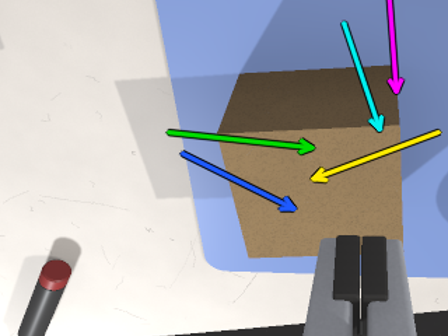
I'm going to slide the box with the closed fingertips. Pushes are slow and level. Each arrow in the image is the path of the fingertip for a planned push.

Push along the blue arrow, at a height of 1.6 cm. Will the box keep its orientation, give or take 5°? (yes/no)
no
